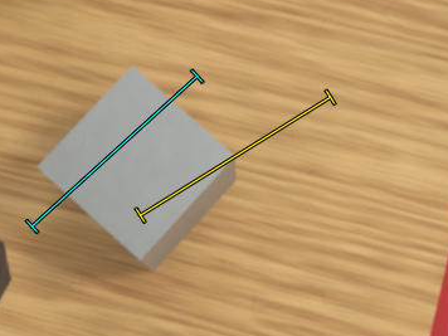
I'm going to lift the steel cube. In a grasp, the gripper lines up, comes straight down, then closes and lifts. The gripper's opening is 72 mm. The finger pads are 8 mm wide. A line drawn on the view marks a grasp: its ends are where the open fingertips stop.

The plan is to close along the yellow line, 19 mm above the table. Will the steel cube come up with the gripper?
No.
